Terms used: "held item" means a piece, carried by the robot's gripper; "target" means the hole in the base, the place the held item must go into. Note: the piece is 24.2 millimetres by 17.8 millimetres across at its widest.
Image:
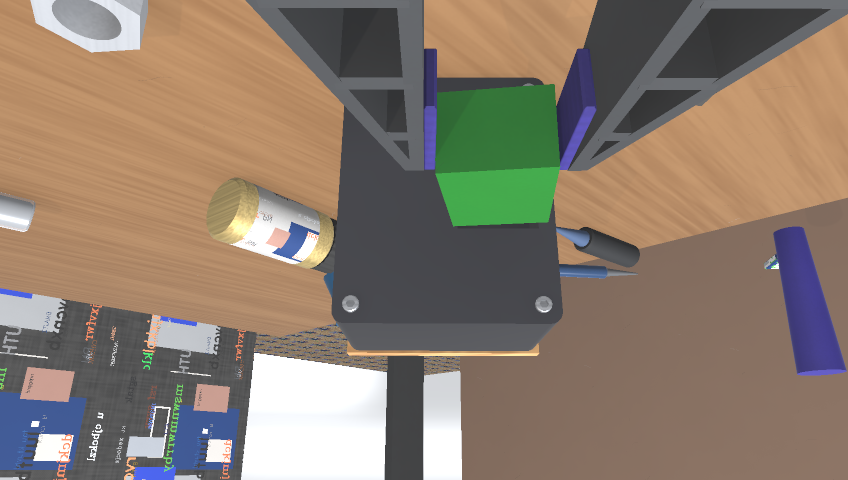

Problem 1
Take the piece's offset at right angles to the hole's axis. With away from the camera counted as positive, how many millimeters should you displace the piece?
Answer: 9.4 mm
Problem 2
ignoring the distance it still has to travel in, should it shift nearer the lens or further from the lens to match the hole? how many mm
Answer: further from the lens, 9.4 mm
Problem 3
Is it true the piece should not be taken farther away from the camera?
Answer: No
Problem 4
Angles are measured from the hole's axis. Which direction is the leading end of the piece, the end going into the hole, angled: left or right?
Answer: right
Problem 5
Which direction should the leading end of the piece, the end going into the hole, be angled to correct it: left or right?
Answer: left
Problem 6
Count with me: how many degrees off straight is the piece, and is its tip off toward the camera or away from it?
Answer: 8 degrees, away from the camera.
